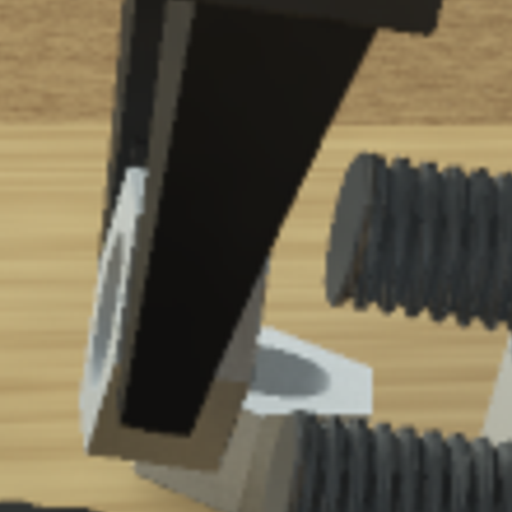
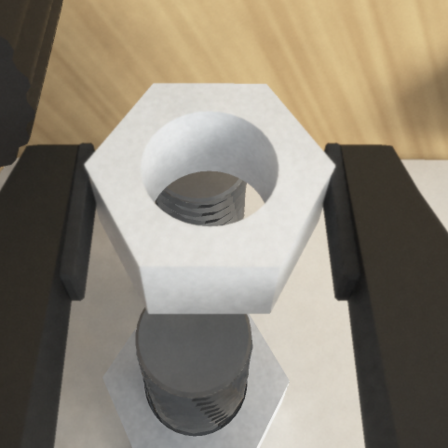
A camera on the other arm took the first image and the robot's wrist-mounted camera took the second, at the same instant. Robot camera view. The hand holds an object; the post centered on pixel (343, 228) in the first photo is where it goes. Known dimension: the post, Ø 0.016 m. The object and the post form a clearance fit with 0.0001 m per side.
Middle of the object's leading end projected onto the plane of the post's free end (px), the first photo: (311, 340)
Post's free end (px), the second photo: (193, 333)
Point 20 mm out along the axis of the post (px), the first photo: (142, 199)
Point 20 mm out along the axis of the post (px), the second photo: (190, 269)
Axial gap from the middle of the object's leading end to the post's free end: 7.2 mm
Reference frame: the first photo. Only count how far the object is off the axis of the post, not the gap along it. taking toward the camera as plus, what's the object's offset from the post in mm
-6.0 mm
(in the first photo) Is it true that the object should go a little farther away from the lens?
No
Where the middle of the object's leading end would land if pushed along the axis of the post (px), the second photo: (209, 245)
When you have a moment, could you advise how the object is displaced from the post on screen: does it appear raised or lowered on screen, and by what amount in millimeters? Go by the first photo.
Lowered, 11.3 mm
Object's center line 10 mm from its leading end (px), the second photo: (209, 181)
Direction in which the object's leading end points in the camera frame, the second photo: [-0.01, 0.63, 0.78]
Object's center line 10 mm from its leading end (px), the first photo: (142, 315)
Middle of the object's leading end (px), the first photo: (240, 329)
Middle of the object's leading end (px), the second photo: (209, 221)
